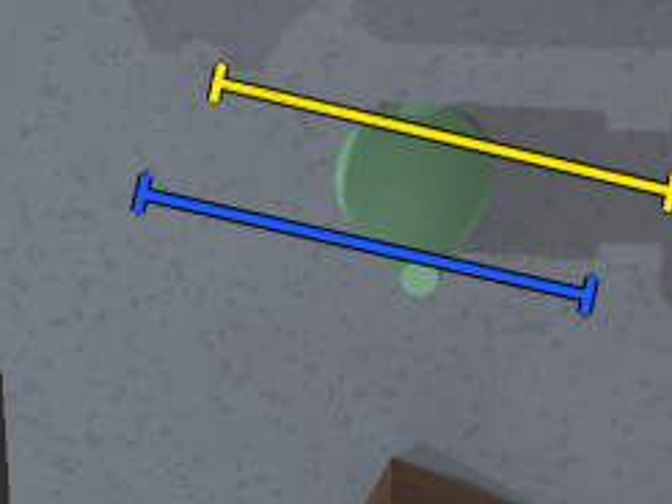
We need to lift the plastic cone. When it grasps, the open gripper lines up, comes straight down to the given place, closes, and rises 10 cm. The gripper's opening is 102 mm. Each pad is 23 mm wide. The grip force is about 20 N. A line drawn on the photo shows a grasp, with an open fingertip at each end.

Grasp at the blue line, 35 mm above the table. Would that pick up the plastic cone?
Yes.
